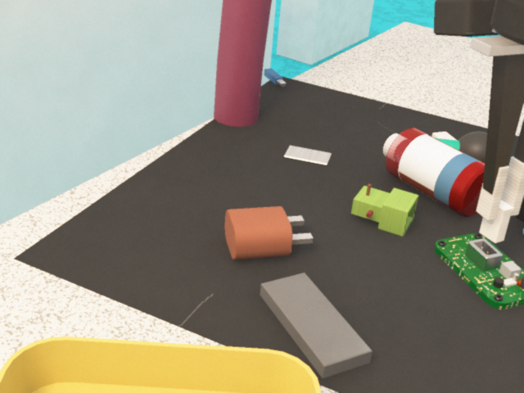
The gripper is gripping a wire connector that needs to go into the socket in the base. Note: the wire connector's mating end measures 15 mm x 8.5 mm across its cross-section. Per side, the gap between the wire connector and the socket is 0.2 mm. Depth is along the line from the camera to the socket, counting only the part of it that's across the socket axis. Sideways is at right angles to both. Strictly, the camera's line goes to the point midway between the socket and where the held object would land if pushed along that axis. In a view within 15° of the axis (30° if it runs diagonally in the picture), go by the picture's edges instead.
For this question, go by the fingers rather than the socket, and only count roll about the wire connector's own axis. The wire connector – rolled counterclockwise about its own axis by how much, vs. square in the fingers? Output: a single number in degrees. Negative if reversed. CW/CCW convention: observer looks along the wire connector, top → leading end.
7
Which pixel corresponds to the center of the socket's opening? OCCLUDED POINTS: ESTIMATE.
(485, 247)
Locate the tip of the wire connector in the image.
(491, 236)
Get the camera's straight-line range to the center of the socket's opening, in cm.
50.0 cm
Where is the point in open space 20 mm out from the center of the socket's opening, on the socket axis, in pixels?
(492, 223)
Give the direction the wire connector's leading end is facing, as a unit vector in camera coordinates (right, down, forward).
[-0.06, 0.87, 0.48]
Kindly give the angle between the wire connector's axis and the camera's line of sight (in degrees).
61
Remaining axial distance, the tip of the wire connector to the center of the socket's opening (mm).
10.9 mm
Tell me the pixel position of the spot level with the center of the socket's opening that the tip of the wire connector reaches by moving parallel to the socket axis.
(487, 249)
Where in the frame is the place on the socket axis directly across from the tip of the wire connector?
(489, 234)
